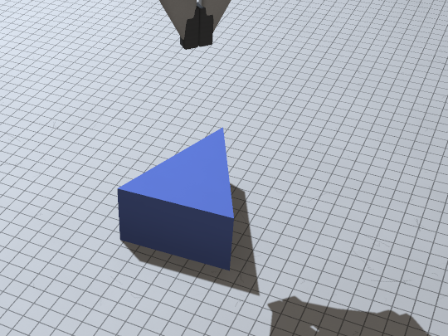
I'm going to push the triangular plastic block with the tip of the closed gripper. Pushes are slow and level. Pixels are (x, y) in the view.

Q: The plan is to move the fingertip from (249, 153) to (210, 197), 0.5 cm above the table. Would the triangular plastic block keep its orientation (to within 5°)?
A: No
